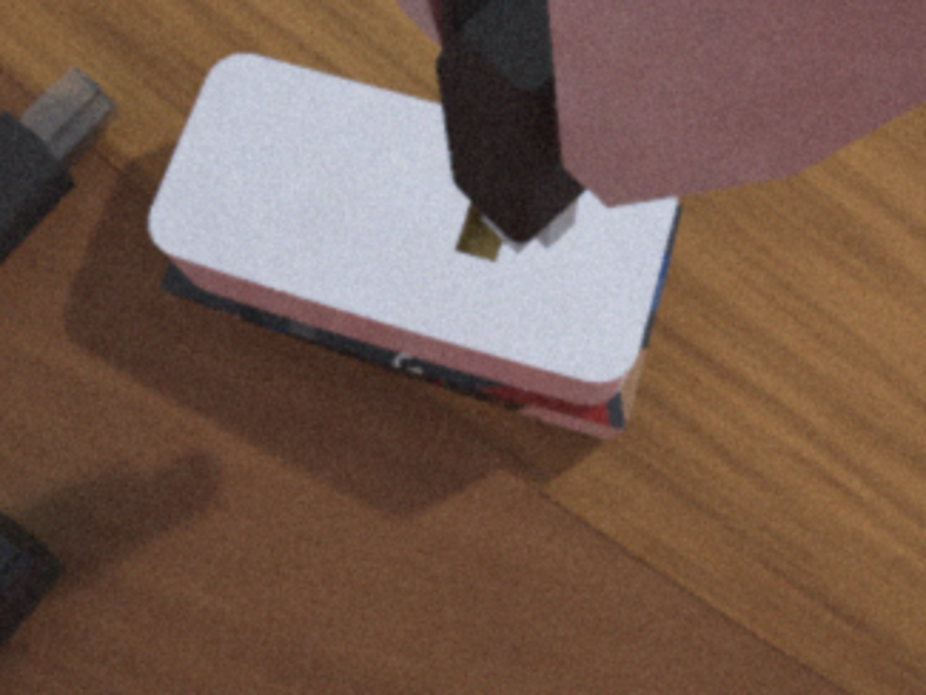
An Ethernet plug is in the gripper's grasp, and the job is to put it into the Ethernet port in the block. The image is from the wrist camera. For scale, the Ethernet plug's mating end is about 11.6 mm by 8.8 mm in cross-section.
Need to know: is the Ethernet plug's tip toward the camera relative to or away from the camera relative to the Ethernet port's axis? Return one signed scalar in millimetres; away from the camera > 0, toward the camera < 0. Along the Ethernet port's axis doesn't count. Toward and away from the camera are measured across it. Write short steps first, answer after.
Tip at [532, 209], Ethernet port at [485, 222]
Gap along the axis ≈ 29.3 mm
Pushed straight in, it lands at [529, 270]
Its miss has a component of 48.7 px toward the camera
Scale that way ≈ 6.02 px/mm
Offset = 48.7 / 6.02 = 8.1 mm
=> -8.1

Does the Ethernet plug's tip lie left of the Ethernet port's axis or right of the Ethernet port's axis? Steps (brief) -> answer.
Tip at [532, 209], Ethernet port at [485, 222]
Gap along the axis ≈ 29.3 mm
Pushed straight in, it lands at [529, 270]
Its miss has a component of 42.4 px right
Scale that way ≈ 6.32 px/mm
Offset = 42.4 / 6.32 = 6.7 mm
=> right

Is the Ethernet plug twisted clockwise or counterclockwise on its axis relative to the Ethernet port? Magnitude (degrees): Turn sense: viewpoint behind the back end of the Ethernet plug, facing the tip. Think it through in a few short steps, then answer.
Across its tip, its midline runs from [509, 186] to [555, 232]
Matched to the Ethernet port, that would run from [500, 200] to [564, 217]
So it's rolled about 30° clockwise
=> 30° clockwise

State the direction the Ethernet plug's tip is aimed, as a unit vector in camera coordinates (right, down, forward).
[-0.01, 0.41, 0.91]

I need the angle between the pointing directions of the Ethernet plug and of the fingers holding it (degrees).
0

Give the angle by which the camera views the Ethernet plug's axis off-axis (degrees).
19

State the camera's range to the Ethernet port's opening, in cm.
17.8 cm

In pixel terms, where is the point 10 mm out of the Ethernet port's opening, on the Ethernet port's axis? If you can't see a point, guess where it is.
[484, 201]

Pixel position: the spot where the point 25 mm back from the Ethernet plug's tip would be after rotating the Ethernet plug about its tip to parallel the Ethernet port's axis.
[535, 135]
